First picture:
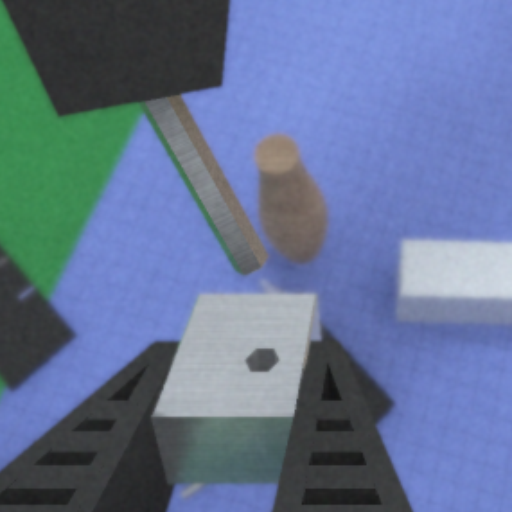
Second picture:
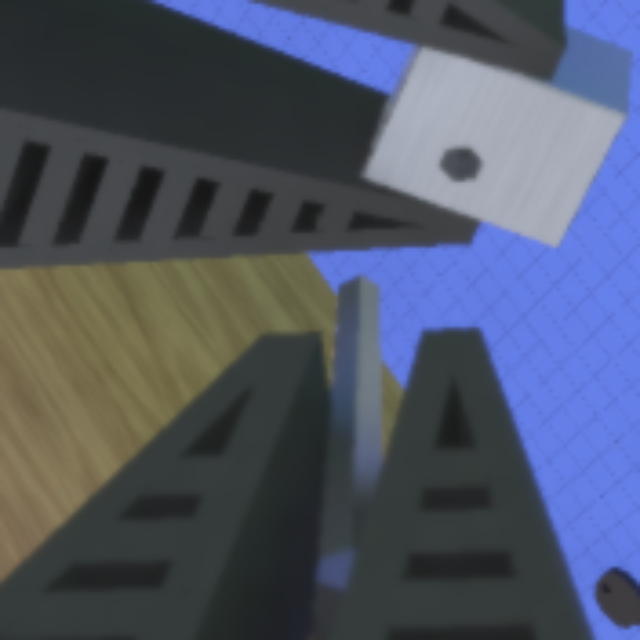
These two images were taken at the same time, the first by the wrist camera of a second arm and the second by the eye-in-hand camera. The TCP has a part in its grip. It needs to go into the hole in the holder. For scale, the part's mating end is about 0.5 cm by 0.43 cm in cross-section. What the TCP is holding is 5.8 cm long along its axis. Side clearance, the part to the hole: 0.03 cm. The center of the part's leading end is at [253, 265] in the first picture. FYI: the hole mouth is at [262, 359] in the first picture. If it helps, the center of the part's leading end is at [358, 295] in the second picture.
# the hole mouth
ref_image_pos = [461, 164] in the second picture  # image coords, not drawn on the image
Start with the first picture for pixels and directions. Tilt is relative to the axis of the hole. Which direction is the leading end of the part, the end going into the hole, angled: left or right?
right
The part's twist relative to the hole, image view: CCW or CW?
CCW
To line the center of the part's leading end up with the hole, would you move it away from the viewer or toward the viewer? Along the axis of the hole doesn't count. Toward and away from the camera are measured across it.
away
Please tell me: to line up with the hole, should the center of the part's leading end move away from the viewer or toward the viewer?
away
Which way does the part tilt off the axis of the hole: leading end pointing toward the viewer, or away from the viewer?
toward
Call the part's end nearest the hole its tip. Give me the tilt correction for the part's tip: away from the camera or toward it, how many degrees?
Away from the camera, 10°
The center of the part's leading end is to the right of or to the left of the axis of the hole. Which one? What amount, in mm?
right, 0.5 mm
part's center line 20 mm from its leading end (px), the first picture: [183, 141]
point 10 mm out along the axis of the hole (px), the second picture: [449, 214]
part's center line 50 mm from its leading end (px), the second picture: [349, 559]
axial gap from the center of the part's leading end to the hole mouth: 25.0 mm
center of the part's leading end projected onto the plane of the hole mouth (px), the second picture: [400, 160]
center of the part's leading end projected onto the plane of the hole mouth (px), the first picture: [270, 394]
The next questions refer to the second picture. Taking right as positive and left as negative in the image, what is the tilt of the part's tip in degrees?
-6°
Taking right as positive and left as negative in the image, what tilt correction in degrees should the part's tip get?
6°
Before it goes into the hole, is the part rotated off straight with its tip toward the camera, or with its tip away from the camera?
It's rotated with its tip away from the camera.
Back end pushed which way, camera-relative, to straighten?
Away from the camera.
